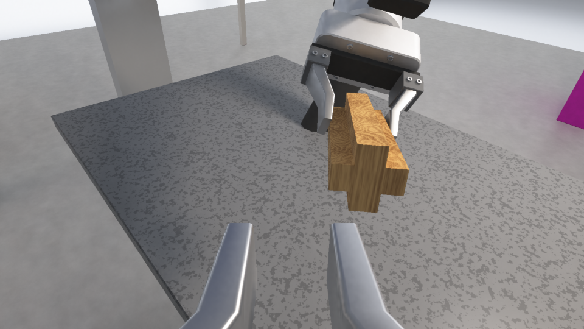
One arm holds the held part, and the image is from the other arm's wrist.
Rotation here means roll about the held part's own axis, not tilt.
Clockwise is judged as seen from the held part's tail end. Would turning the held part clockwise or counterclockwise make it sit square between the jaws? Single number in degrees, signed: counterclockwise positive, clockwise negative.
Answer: 12
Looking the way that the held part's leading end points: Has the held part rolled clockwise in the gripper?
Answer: Yes
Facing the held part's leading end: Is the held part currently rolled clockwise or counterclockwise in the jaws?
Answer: Counterclockwise
